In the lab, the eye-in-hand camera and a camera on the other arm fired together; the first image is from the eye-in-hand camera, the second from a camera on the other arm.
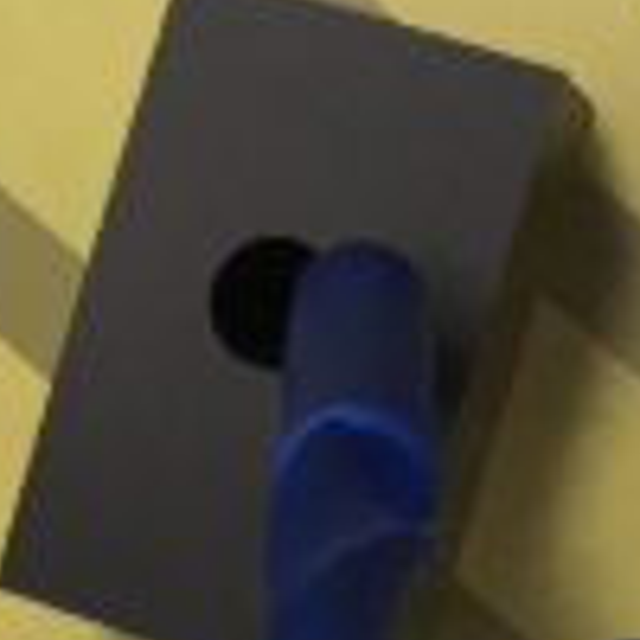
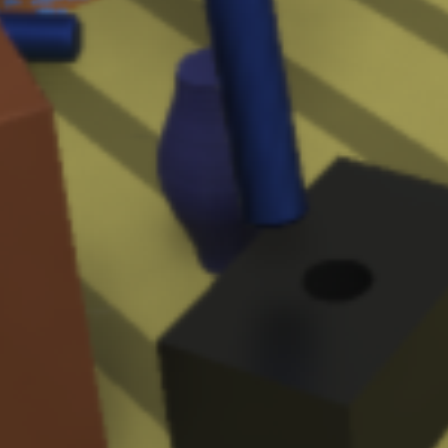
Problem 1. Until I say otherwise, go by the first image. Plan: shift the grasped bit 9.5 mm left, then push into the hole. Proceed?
Not yet. Tilt the grasped bit's tail end 9.9° left and 16.9° up in the image, pivoting on its leading end. Then make that move, and guide it straight in.
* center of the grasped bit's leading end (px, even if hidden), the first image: [360, 303]
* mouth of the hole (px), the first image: [274, 303]
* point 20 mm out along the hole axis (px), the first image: [217, 294]
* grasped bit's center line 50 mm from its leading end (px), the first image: [353, 513]
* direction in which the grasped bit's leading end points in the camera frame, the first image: [-0.05, -0.29, 0.96]
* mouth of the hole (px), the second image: [337, 280]
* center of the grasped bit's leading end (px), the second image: [276, 220]
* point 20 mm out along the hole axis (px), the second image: [330, 178]
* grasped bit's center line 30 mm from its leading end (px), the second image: [245, 37]
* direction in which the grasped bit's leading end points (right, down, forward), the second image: [0.15, 0.96, 0.24]
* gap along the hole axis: 10.6 mm
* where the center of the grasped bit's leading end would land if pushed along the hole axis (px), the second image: [281, 273]
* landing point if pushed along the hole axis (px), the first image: [383, 307]
